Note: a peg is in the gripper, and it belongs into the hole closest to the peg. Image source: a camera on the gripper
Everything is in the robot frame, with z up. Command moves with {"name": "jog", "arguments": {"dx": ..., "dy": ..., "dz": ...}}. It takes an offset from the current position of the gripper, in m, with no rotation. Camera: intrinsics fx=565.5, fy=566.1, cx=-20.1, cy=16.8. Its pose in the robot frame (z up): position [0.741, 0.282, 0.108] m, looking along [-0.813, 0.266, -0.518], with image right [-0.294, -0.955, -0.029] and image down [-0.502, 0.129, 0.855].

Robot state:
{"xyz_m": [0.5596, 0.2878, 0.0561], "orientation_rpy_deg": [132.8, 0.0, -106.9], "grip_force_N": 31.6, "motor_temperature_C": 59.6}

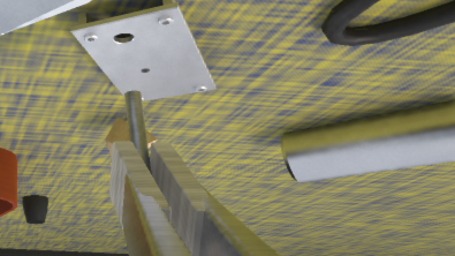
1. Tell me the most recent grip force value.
31.6 N
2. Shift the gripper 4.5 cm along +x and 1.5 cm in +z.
{"name": "jog", "arguments": {"dx": 0.0450, "dy": 0.0000, "dz": 0.0150}}
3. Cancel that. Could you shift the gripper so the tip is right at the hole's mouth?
{"name": "jog", "arguments": {"dx": -0.0030, "dy": 0.0009, "dz": -0.0227}}
